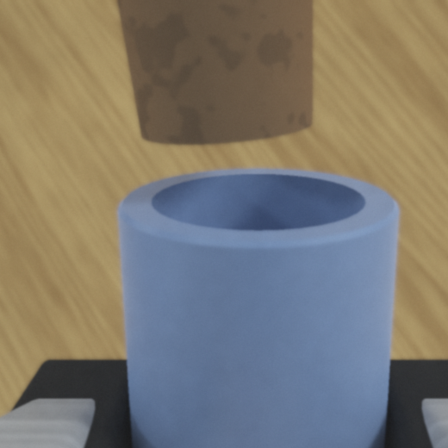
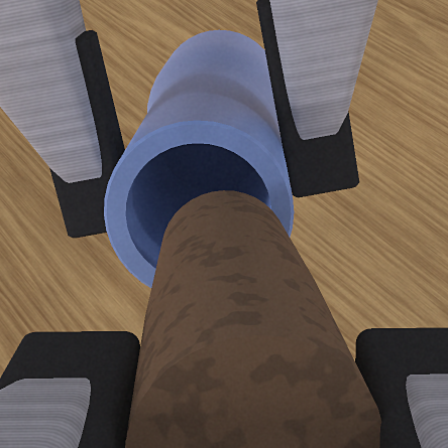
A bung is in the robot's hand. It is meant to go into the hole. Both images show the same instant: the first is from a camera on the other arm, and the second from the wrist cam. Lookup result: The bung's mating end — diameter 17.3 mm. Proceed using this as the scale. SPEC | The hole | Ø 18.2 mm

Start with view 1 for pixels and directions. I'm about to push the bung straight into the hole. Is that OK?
Not yet. Swing the bung's tail end 4° right, pivoting on its tip. Shift the bung 2.7 mm right and 3.5 mm to the near side. Then push it straight in.
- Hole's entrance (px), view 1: [258, 198]
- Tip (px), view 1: [227, 128]
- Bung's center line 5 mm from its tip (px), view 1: [222, 70]
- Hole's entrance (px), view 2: [198, 214]
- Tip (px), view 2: [224, 251]
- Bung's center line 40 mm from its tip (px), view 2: [252, 432]
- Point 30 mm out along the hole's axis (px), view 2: [181, 314]
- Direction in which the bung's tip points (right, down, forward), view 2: [-0.08, -0.25, 0.97]
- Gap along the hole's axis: 5.4 mm
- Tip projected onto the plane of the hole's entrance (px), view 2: [225, 236]
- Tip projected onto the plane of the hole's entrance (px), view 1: [228, 188]
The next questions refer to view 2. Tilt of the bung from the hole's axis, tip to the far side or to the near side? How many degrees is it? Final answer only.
Far side, 1°
